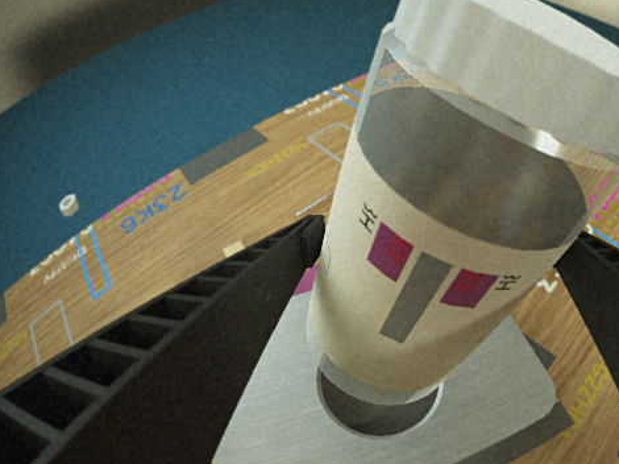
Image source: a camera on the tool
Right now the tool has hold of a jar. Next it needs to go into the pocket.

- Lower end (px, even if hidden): (381, 335)
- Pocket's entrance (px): (379, 378)
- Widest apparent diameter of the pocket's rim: 119 px
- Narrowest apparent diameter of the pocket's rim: 109 px
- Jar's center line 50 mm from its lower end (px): (426, 251)
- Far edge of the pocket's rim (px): (374, 326)
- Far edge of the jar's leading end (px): (375, 278)
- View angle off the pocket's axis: 19°
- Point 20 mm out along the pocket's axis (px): (377, 363)
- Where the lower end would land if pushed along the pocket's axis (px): (385, 378)
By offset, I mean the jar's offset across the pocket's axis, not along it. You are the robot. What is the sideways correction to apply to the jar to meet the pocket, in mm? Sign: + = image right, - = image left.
-2.8 mm
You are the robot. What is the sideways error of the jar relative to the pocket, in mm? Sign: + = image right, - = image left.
+2.8 mm
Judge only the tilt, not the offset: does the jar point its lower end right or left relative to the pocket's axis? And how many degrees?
Left, 17°
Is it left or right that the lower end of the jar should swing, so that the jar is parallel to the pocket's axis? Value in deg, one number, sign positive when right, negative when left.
17
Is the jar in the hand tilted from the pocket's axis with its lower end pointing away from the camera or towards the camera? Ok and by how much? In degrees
Towards, 1°
